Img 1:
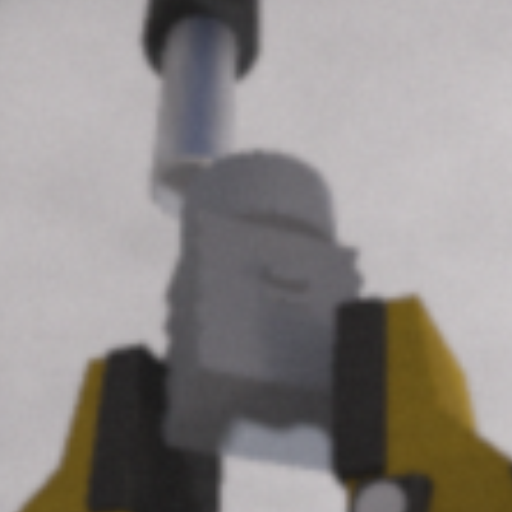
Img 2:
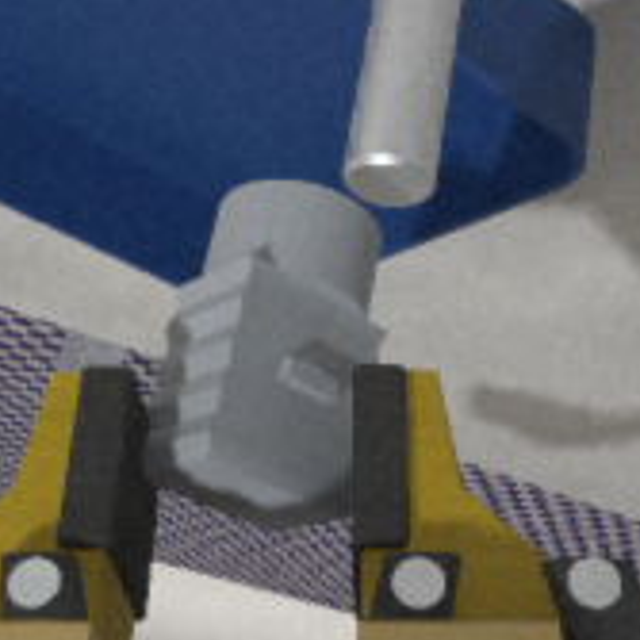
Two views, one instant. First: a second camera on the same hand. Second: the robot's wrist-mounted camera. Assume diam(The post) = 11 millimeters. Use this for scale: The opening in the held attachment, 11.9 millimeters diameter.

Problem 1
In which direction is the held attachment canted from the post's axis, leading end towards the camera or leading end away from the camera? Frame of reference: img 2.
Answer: Away

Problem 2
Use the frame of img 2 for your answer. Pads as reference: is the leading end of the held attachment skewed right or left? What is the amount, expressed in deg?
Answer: Right, 9°

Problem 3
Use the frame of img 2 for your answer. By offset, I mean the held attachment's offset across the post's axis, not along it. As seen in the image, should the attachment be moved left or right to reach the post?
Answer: Right

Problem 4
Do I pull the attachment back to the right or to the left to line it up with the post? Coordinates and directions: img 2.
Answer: right
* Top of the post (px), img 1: (190, 192)
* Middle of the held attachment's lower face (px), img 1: (257, 208)
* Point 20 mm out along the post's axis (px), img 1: (184, 300)
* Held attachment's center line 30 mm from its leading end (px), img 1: (267, 397)
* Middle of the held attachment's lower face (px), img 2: (300, 224)
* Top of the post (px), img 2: (387, 186)
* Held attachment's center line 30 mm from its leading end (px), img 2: (248, 467)
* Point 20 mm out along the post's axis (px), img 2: (362, 339)
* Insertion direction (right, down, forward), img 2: [0.16, -0.90, 0.40]
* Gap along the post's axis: 7.0 mm
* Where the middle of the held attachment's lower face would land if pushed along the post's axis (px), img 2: (310, 173)
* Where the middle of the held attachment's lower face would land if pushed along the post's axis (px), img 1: (257, 173)

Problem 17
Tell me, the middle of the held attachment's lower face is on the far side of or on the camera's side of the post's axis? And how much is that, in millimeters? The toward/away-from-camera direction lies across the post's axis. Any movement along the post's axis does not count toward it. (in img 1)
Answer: Camera's side, 3.3 mm

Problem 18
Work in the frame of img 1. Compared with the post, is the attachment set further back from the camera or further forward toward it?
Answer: Further forward
